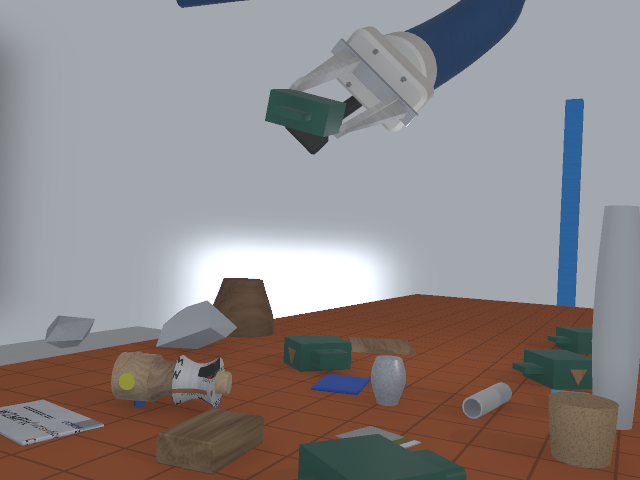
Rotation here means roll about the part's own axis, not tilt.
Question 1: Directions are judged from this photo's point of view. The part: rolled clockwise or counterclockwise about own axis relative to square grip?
counterclockwise
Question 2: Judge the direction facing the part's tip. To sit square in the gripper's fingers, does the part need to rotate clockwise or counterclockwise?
clockwise
